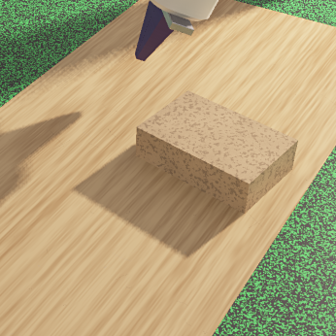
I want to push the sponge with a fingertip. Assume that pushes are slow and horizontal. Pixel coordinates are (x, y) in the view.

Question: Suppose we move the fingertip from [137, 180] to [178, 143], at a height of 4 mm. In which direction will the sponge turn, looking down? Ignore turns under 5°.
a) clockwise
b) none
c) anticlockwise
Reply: a
